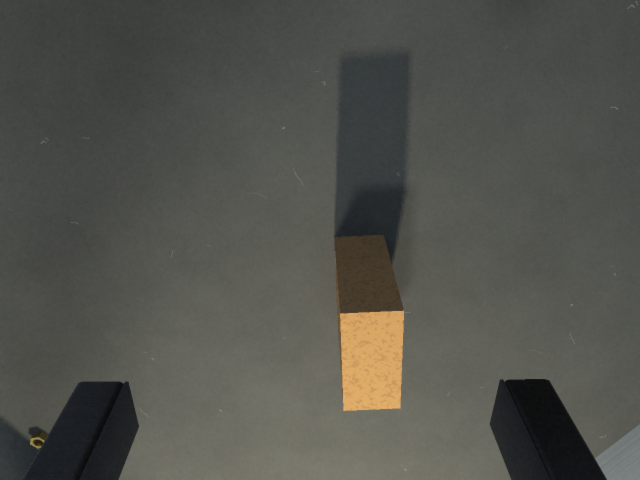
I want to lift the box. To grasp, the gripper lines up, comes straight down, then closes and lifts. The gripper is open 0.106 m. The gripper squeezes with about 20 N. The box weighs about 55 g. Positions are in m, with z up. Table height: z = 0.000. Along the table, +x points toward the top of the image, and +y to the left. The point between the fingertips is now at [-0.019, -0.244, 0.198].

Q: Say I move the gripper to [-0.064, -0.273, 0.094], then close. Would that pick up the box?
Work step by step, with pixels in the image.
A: Open fingertips: [269, 313] and [471, 312]
Their height above the table: 0.094 m
Way in: clear.
Between the pads: nothing. They close 0.006 m short of it.
Answer: No.

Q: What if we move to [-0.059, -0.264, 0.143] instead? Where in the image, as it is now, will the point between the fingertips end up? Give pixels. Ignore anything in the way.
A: [361, 372]

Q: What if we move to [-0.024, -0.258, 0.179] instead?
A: [357, 370]
